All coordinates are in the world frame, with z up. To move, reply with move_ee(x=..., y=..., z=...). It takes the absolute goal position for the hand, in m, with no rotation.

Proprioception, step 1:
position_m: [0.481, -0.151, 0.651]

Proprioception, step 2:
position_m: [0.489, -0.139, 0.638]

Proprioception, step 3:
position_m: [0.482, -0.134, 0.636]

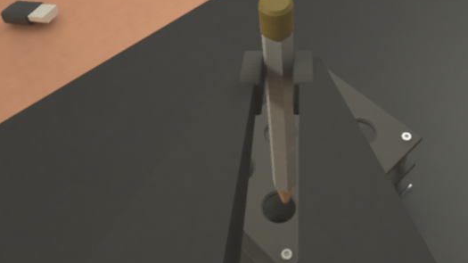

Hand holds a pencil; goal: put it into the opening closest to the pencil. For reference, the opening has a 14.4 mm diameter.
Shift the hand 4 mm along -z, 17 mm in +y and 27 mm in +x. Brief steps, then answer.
Now at [0.482, -0.134, 0.636]
Move by [0.027, 0.017, -0.004]
x: 0.482 + 0.027 = 0.509
y: -0.134 + 0.017 = -0.117
z: 0.636 - 0.004 = 0.632
Answer: move_ee(x=0.509, y=-0.117, z=0.632)
